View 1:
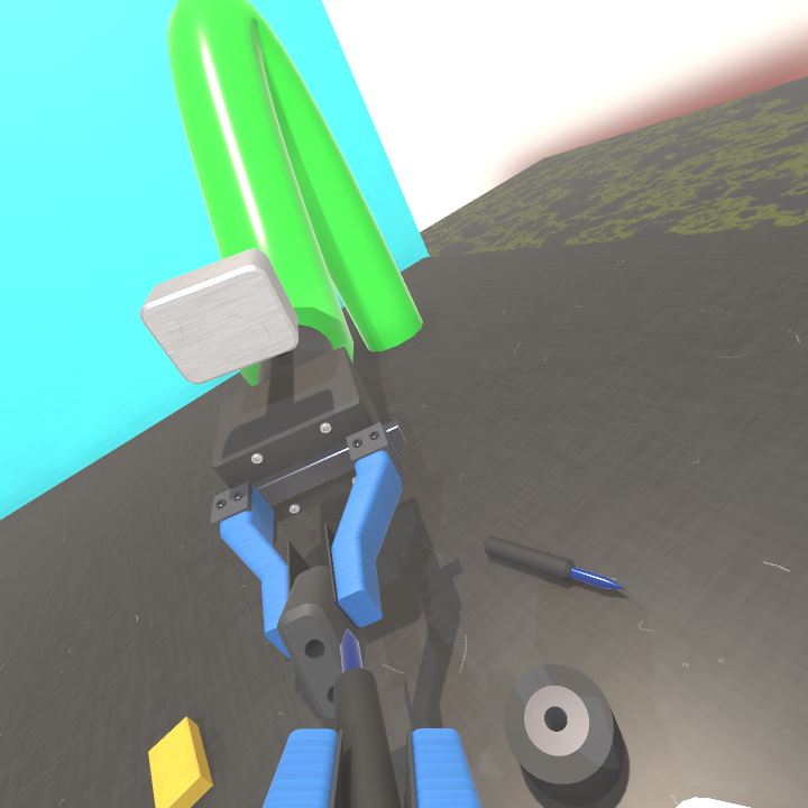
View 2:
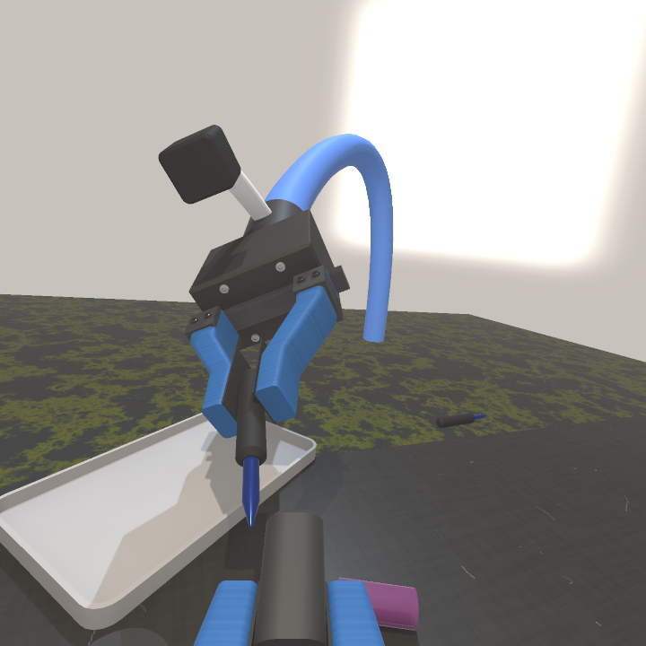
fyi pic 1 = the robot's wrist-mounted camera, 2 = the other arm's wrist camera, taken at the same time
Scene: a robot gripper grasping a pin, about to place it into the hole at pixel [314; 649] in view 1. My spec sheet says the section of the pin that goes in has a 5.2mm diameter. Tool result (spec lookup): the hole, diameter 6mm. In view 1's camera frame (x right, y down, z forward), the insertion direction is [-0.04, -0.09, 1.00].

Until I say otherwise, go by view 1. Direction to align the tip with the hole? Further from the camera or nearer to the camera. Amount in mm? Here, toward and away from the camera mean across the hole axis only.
7.5 mm further
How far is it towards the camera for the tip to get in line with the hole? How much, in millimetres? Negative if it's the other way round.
-7.5
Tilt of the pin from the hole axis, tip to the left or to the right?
left
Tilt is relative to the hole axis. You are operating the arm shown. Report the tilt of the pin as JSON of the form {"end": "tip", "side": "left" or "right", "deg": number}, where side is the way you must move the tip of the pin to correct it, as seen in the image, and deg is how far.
{"end": "tip", "side": "right", "deg": 8.6}
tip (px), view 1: (347, 629)
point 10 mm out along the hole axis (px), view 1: (309, 672)
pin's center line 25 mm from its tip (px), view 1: (355, 689)
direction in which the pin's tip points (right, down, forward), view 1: [-0.19, -0.09, 0.98]
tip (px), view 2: (250, 527)
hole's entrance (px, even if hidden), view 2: (291, 531)
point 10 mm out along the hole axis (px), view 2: (293, 497)
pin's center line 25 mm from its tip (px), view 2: (251, 455)
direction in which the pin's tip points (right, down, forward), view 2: [0.16, 0.47, -0.87]
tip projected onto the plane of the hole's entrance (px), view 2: (250, 528)
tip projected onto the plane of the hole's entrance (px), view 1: (347, 629)
